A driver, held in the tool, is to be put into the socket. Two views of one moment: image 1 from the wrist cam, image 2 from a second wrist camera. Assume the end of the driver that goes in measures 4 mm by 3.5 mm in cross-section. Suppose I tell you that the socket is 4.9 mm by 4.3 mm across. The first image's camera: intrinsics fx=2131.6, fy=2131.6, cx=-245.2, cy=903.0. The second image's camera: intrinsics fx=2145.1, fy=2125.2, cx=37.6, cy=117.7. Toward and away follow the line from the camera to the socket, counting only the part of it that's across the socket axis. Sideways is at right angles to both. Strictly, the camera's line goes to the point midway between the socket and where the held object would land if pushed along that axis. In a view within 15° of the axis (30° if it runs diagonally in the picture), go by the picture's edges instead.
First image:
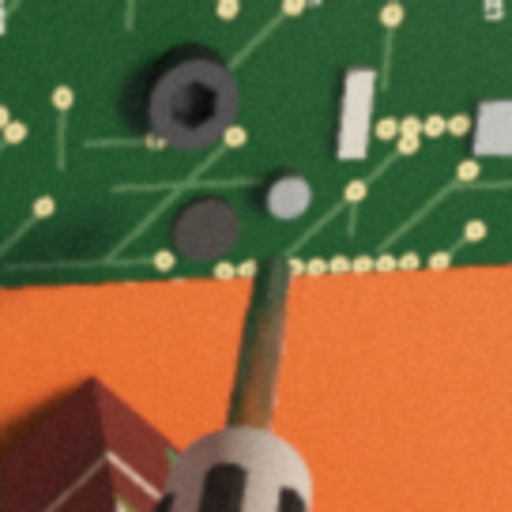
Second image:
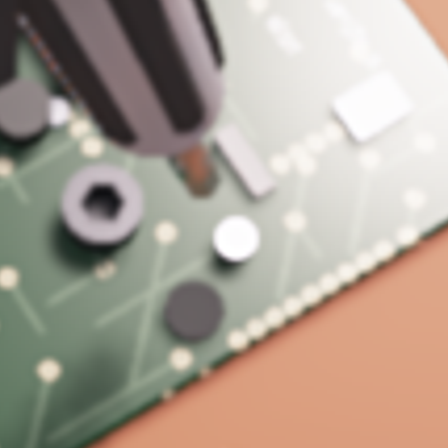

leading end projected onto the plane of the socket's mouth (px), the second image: (185, 241)
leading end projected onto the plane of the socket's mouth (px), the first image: (241, 186)
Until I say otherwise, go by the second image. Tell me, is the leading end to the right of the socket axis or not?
yes
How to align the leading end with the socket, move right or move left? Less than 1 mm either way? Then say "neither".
left
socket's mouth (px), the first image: (194, 105)
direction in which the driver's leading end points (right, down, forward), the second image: [0.16, 0.21, 0.96]
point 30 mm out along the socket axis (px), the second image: (114, 116)
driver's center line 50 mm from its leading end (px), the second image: (144, 70)
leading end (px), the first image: (272, 272)
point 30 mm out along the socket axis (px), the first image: (233, 218)
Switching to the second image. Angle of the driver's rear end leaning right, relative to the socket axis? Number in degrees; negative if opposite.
-8.3
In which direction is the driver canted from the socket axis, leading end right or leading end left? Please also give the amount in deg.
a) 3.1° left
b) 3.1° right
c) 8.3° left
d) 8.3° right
d
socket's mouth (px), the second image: (103, 202)
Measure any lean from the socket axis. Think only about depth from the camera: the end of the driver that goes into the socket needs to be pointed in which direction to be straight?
Toward the camera
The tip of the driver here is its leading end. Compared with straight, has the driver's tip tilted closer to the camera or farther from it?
Farther from the camera.
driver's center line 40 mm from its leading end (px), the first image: (240, 473)
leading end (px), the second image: (202, 182)
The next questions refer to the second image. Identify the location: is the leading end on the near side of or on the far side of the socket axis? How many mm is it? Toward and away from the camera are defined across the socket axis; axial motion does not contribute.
near side, 2.5 mm
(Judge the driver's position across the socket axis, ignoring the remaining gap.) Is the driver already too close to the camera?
Yes
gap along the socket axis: 22.4 mm
